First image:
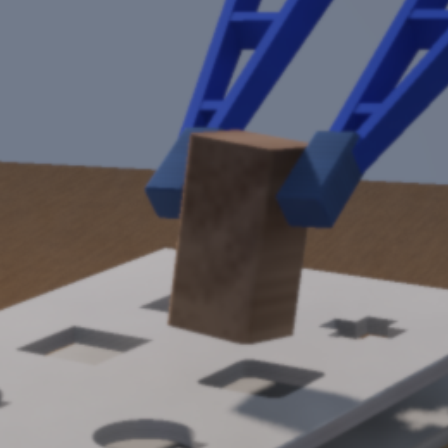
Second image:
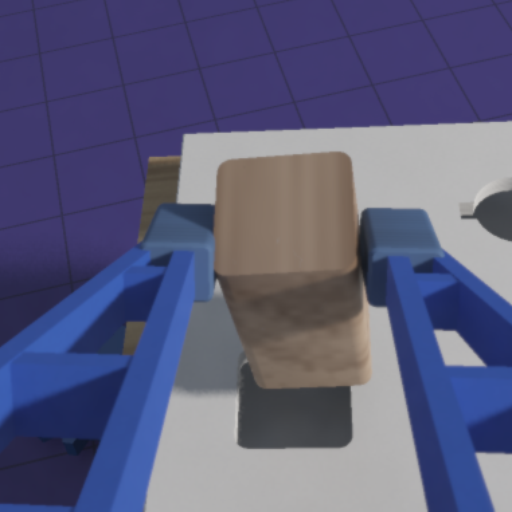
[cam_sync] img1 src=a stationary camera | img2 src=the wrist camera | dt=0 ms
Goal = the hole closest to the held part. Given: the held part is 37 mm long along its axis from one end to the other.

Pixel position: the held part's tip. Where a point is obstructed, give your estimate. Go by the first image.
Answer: (230, 329)
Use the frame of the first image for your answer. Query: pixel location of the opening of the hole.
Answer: (261, 378)
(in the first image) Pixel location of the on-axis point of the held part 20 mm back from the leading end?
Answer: (243, 228)
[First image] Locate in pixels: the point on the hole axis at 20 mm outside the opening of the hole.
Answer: (261, 279)
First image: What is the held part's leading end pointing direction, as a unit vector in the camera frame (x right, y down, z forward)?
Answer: [-0.10, 0.97, 0.20]
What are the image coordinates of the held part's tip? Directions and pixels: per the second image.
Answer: (312, 333)
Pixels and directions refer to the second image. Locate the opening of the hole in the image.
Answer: (293, 396)
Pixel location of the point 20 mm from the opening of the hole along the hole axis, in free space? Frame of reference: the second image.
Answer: (286, 329)
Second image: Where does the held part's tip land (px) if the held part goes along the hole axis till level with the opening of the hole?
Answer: (314, 368)
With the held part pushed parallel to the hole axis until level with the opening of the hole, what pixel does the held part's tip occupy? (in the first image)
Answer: (230, 382)
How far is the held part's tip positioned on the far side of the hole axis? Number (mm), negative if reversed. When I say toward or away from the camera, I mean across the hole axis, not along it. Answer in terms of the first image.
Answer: -2.6
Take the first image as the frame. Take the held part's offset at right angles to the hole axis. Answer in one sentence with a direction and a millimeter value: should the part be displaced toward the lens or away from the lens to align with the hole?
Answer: It should be displaced 2.6 mm away from the lens.
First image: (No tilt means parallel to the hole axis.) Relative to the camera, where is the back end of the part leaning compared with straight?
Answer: Away from the camera
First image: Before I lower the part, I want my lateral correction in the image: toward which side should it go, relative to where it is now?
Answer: The right.
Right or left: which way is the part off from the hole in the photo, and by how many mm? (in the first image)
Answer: Left, 6.0 mm
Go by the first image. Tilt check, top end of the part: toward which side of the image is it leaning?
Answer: Right
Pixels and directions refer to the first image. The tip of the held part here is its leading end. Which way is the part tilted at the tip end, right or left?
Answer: Left
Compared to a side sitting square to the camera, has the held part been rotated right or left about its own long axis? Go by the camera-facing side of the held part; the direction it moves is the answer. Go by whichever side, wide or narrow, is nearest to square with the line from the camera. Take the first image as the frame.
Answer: left
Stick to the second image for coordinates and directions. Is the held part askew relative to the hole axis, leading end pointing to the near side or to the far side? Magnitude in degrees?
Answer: 8° to the far side
